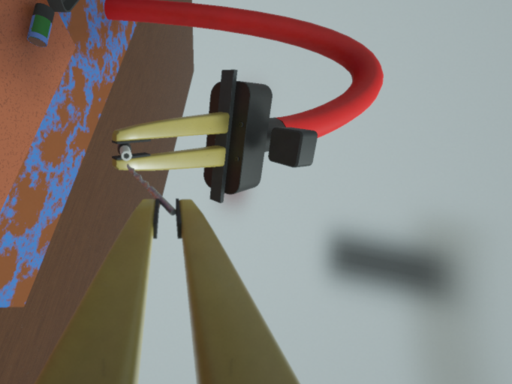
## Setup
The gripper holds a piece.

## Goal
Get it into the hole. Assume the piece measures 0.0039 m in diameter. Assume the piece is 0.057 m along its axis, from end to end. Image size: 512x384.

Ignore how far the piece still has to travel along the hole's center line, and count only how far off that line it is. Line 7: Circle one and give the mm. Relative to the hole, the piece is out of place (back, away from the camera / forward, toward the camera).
Back, away from the camera, 3.7 mm
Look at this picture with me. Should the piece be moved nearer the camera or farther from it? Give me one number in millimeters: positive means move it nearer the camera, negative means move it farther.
+3.7 mm
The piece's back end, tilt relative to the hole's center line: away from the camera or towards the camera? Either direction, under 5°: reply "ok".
Away
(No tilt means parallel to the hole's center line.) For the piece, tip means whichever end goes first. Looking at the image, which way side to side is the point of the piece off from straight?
Left
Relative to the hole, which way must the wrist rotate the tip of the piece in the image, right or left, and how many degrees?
Right, 16.5 degrees
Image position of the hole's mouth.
(126, 156)
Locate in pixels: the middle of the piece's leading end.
(128, 166)
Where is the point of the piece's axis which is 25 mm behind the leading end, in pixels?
(145, 183)
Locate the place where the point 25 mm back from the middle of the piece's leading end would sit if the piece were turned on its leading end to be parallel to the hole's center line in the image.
(131, 179)
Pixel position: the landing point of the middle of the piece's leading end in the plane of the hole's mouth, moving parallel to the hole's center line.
(126, 161)
